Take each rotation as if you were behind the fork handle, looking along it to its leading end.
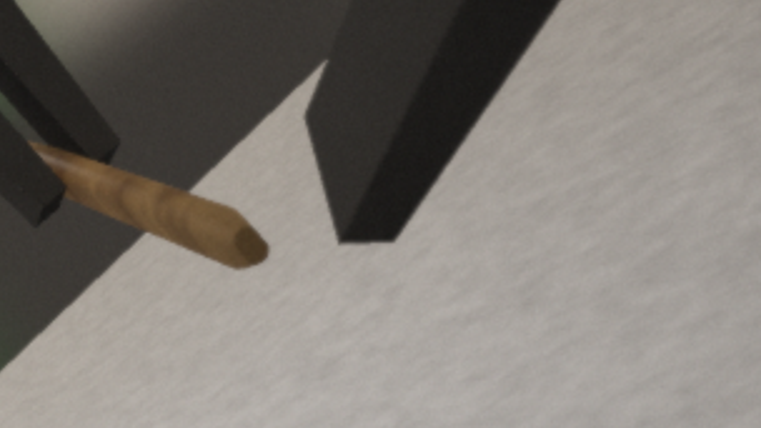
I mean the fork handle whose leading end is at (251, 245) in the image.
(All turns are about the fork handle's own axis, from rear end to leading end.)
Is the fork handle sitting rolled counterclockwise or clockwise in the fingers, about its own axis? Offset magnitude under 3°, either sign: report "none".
clockwise
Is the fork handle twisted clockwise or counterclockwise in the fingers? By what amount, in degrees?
clockwise, 7°
